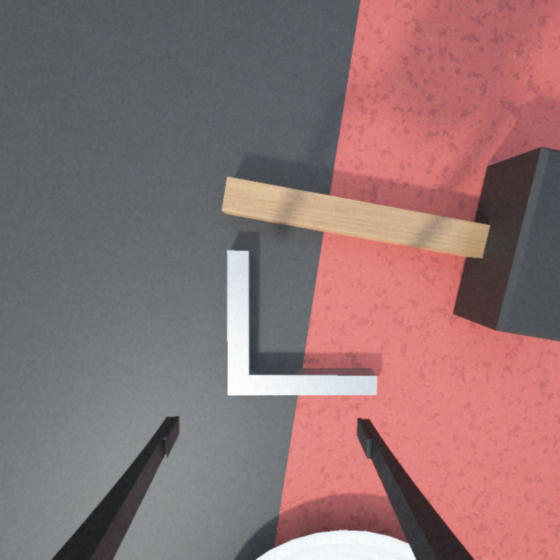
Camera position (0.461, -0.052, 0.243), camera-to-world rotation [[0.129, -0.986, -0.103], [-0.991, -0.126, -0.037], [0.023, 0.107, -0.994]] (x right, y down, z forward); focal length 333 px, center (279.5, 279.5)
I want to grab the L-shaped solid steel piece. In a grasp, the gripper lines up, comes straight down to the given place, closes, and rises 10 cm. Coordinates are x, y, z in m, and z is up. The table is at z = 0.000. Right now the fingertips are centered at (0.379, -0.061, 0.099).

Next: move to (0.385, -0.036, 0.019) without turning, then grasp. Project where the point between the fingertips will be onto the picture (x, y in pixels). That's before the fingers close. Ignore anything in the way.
(234, 351)

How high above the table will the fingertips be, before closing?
0.019 m

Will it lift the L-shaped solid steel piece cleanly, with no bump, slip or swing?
No

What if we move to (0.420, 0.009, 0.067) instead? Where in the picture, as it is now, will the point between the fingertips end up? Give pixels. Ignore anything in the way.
(147, 307)

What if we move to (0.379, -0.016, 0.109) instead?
(161, 426)
